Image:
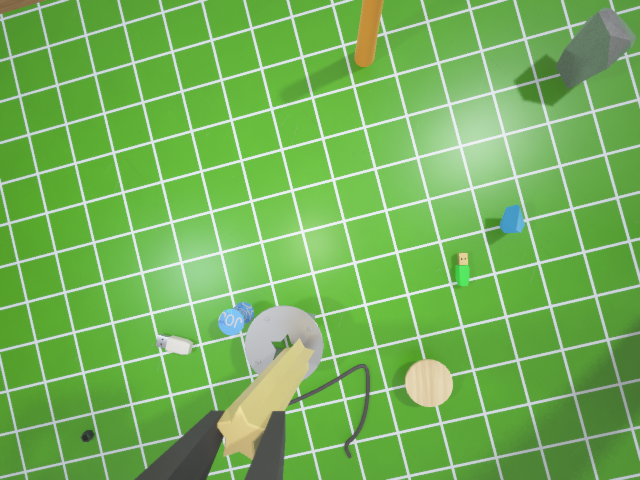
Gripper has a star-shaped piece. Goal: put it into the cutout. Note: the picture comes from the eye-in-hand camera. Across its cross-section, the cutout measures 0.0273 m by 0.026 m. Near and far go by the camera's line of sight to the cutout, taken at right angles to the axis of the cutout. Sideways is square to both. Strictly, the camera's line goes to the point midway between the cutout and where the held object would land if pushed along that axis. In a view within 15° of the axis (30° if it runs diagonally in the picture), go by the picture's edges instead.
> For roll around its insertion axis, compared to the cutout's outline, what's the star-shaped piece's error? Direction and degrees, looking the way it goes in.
Counterclockwise 11°

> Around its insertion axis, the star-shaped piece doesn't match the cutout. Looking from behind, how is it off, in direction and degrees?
Counter-clockwise by 11°

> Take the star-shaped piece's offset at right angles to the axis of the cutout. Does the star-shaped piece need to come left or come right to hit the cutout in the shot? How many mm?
Left, 13.6 mm

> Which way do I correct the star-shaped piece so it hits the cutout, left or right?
left

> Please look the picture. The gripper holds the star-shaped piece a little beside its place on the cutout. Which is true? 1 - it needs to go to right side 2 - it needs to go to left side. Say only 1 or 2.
2

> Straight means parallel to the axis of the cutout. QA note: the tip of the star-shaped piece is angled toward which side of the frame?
Right

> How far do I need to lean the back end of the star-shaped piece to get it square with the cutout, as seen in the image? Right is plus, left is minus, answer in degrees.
8°

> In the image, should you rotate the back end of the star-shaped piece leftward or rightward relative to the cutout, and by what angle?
Rightward, 8°
